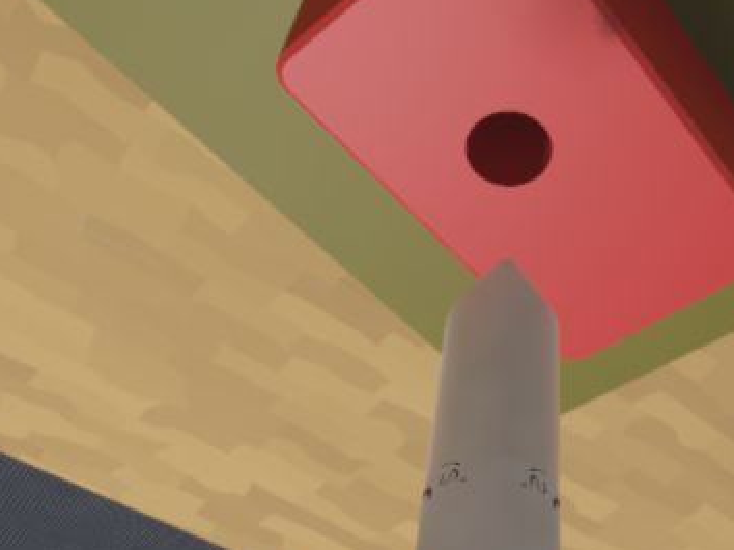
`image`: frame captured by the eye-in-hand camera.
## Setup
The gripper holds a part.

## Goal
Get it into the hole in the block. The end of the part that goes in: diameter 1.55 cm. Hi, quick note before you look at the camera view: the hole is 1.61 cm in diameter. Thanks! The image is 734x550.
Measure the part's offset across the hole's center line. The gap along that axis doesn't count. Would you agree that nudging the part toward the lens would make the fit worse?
Yes
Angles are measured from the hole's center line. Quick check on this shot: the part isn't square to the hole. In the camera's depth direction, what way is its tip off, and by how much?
Away from the camera, 2°
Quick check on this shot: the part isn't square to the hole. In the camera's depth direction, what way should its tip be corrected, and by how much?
Toward the camera, 2°
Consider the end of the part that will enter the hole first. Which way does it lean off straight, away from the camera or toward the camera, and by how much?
Away from the camera, 2°
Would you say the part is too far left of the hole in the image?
No
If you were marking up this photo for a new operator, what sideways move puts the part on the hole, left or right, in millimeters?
Left, 0.7 mm
